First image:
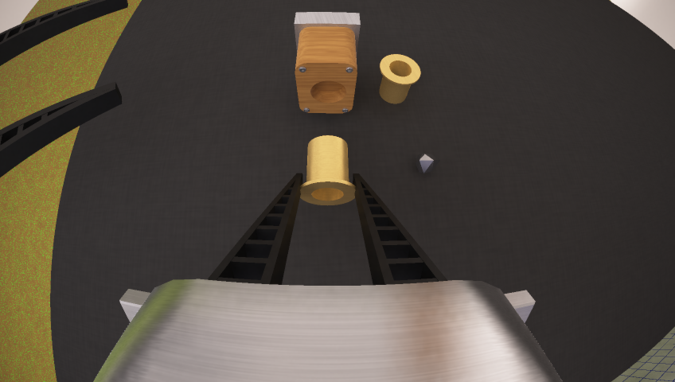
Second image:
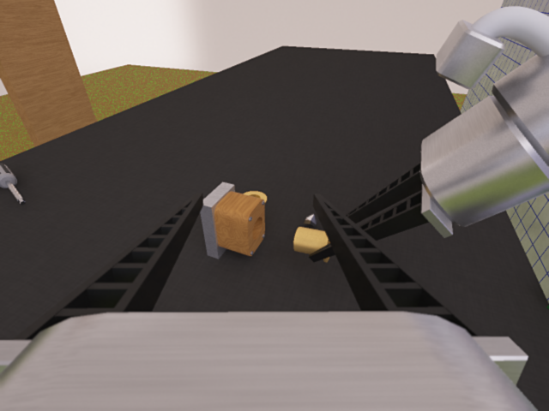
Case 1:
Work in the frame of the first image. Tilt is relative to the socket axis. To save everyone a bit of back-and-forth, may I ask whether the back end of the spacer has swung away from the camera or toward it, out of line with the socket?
Toward
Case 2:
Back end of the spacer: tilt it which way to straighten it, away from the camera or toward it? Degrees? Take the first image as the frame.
Away from the camera, 5.7°
